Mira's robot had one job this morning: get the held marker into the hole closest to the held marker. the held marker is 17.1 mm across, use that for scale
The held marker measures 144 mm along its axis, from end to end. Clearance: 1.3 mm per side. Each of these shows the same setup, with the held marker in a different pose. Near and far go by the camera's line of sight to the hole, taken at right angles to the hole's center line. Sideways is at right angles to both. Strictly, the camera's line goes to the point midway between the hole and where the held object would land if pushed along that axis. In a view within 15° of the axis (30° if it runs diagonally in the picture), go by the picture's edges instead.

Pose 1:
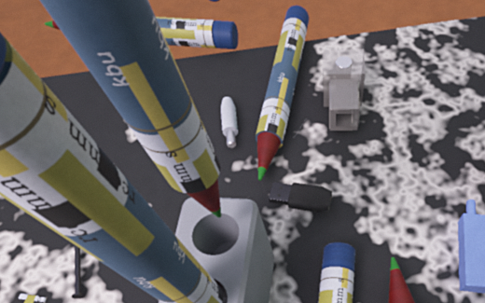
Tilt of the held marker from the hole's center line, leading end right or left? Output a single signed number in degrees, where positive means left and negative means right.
0
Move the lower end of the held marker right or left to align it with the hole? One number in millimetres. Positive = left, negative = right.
+4.8
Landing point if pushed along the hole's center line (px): x=226, y=228

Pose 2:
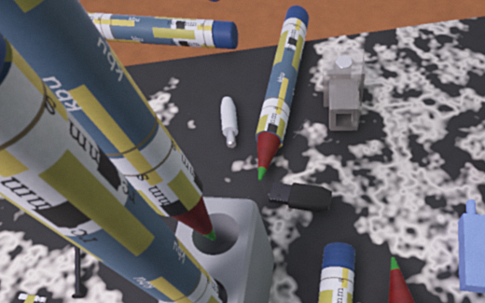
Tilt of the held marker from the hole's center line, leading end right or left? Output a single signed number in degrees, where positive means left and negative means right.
-4
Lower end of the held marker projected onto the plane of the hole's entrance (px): x=220, y=248

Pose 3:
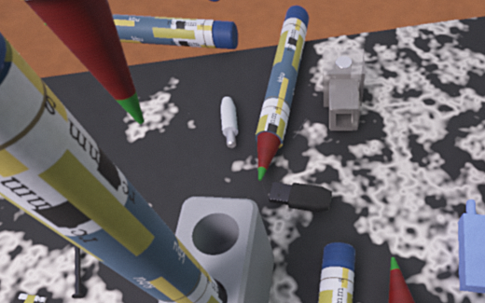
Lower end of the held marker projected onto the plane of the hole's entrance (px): x=215, y=237

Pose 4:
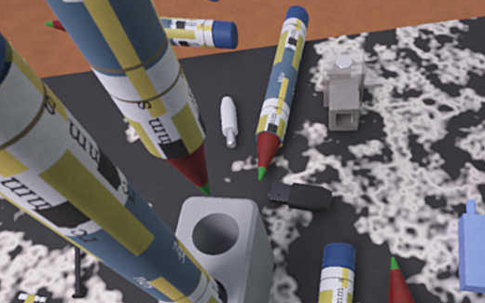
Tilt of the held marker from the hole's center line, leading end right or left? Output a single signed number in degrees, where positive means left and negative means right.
0
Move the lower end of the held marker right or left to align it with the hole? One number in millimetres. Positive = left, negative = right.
+5.1
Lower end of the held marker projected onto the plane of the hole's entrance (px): x=226, y=228

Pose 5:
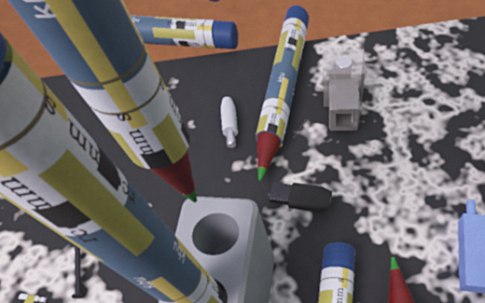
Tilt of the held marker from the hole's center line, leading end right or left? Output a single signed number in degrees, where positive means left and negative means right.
0
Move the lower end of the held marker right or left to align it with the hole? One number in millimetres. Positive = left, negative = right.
0.0
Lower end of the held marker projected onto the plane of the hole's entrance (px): x=215, y=233

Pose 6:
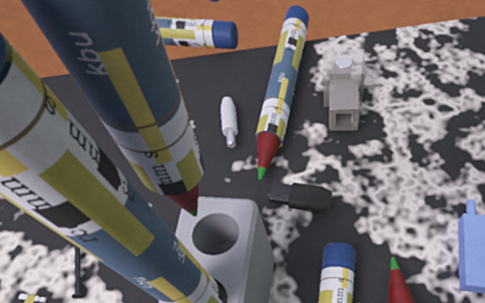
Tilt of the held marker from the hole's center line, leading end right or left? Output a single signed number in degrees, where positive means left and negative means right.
+4
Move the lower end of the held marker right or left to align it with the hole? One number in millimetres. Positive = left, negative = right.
-2.6
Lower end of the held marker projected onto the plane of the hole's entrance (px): x=214, y=244
